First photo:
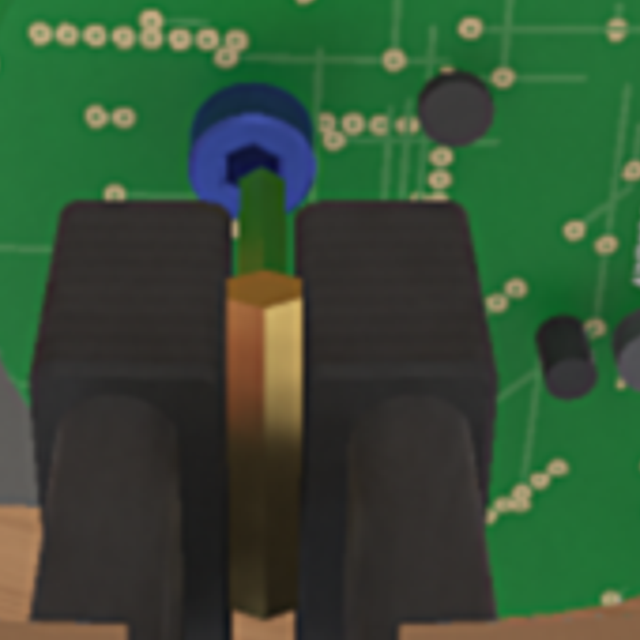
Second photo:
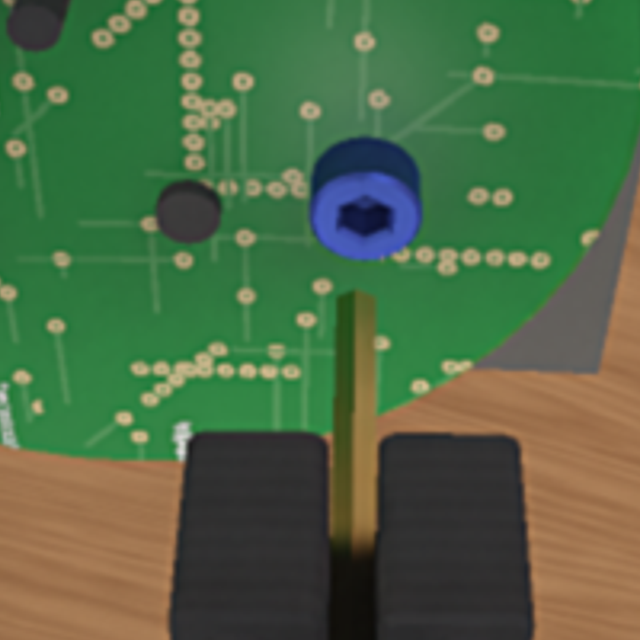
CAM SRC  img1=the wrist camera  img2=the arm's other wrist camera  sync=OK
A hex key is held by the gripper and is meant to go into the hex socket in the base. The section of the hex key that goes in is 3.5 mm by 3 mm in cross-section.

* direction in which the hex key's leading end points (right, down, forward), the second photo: [0.02, -0.87, 0.49]
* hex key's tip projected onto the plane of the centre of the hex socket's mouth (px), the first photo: [262, 139]
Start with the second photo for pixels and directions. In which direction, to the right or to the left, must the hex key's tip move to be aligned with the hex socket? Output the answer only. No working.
right
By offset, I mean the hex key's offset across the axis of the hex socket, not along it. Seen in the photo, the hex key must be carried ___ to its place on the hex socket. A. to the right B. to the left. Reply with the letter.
A
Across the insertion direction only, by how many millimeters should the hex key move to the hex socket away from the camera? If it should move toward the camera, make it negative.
-2.7 mm
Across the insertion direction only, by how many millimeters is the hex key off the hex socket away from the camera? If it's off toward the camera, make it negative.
+2.7 mm
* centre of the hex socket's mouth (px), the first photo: [251, 172]
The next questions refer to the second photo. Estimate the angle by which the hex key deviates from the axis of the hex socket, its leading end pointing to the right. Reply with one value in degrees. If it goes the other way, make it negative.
0
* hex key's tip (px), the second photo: [355, 302]
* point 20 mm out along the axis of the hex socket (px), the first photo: [249, 345]
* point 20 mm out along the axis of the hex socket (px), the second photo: [365, 403]
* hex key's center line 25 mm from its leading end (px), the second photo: [352, 587]
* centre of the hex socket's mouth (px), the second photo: [365, 220]
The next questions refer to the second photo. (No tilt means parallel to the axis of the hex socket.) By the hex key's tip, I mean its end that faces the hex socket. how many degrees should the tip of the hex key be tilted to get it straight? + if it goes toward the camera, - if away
-7°
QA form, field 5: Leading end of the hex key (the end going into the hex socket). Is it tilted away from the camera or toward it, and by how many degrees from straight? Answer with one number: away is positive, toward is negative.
-7°
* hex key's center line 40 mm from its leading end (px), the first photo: [264, 553]
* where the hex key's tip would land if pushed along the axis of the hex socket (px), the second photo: [356, 246]
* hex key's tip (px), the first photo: [262, 190]
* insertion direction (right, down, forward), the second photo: [0.02, -0.80, 0.60]
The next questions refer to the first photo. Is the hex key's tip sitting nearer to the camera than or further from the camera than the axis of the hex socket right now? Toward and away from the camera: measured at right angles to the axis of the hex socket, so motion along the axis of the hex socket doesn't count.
nearer
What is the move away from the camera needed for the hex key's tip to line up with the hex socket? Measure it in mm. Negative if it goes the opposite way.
2.7
